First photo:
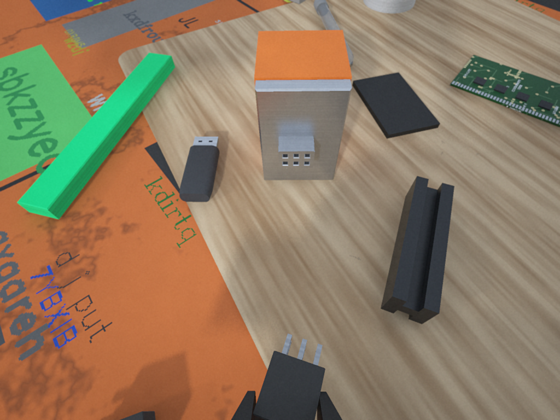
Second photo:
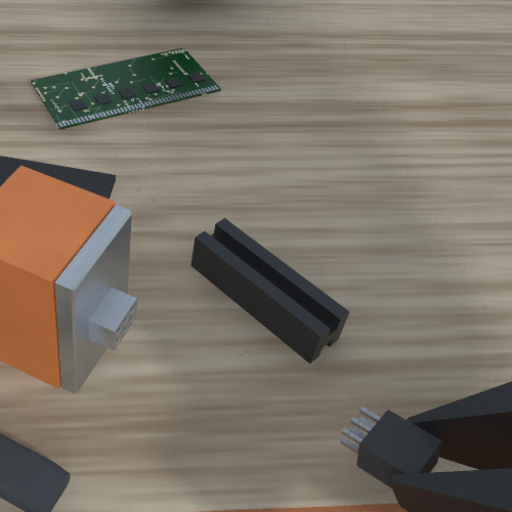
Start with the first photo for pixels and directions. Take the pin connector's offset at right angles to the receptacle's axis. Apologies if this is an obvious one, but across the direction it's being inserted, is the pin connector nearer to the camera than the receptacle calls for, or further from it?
further
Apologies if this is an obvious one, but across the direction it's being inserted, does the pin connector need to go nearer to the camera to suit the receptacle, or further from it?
nearer
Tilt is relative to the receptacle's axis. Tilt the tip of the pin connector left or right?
Left
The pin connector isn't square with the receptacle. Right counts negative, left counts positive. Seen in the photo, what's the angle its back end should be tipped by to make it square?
-17°
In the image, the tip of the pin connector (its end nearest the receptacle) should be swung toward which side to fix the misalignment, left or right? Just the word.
left
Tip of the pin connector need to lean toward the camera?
Yes
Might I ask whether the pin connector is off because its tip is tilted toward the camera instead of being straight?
No
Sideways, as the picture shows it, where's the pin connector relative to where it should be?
Too far right
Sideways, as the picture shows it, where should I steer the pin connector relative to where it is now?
Further left
